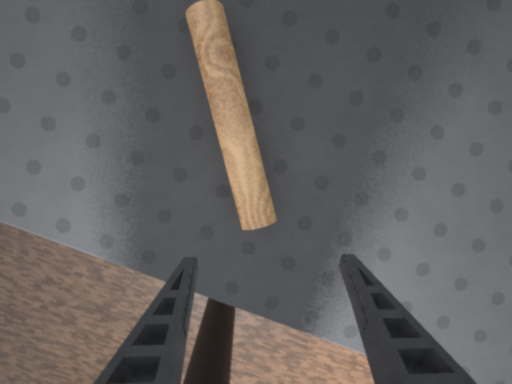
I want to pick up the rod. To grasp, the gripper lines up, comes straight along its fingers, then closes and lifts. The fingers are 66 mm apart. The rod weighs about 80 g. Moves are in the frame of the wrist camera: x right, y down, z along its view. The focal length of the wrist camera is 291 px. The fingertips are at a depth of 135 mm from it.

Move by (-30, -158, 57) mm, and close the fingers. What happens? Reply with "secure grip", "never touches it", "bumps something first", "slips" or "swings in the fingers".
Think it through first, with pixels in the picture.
Open fingertips: (169, 0) and (269, 1)
Their height above the table: 61 mm
Way in: clear.
Between the pads: nothing. They close 32 mm short of it.
Answer: never touches it

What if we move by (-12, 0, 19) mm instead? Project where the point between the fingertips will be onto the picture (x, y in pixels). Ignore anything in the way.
(244, 253)

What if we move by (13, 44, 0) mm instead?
(297, 357)
